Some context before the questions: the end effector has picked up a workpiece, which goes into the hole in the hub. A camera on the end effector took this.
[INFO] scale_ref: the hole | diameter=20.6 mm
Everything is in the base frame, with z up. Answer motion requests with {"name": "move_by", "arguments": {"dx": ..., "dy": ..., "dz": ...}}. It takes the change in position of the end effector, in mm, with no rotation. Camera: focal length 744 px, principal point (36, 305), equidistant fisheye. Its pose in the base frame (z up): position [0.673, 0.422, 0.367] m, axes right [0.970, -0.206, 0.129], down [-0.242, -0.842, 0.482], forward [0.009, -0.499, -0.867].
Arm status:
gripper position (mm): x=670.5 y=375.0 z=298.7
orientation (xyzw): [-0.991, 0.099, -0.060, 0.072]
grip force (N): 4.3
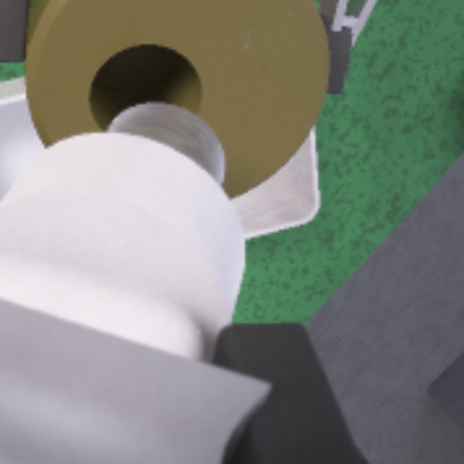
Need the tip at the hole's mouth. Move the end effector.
{"name": "move_by", "arguments": {"dx": 2.5, "dy": 5.5, "dz": -17.0}}
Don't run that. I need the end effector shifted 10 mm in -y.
{"name": "move_by", "arguments": {"dx": 0.0, "dy": -10.0, "dz": 0.0}}
